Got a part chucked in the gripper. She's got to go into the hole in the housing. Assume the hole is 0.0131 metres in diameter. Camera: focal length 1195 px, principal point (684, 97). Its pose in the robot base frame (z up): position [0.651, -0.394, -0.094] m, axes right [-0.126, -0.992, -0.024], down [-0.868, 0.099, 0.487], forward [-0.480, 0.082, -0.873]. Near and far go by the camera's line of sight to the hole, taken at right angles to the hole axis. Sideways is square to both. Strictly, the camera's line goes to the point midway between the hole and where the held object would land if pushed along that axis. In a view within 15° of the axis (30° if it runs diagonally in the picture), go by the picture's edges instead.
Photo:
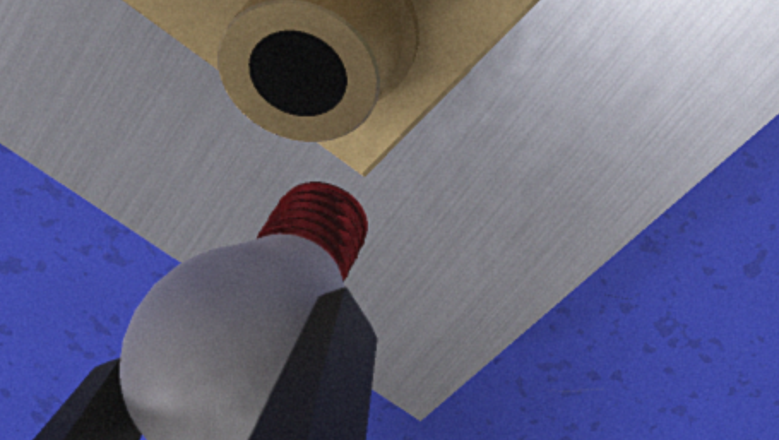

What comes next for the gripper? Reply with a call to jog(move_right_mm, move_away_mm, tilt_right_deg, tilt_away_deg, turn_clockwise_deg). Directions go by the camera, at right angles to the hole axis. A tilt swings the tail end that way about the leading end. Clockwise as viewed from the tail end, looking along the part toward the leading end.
jog(-11.9, -8.4, 2, -1, 0)
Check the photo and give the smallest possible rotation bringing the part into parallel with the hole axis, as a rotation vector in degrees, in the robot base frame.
[2, -1, 0]
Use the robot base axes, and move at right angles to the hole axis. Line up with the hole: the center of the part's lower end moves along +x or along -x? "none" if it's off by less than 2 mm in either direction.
+x
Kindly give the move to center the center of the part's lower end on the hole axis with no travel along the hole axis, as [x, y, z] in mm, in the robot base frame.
[14.1, 3.8, 0.0]
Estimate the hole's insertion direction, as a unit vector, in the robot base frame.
[0.00, 0.00, -1.00]
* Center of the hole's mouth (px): (298, 74)
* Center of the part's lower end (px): (324, 218)
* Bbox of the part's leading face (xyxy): [279, 180, 368, 254]
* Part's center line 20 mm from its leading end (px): (267, 318)
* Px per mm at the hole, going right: 7.8
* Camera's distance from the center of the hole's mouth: 16.7 cm
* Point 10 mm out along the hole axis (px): (273, 111)
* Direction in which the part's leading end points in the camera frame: [0.06, -0.48, 0.87]
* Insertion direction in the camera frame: [0.02, -0.49, 0.87]
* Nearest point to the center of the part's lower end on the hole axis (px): (263, 127)
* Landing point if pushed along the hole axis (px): (353, 160)
